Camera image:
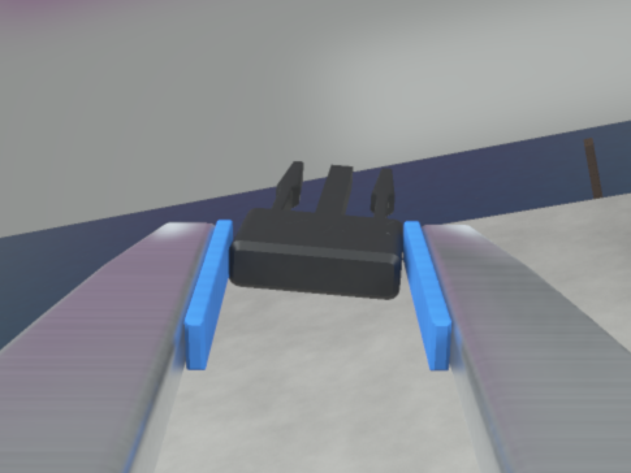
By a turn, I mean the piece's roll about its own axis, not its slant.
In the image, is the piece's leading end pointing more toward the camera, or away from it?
away

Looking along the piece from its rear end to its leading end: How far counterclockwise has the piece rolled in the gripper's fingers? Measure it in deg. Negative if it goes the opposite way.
-2

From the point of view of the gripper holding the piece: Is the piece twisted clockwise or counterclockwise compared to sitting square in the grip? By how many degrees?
clockwise, 2°

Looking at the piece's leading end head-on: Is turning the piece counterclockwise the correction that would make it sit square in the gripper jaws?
no
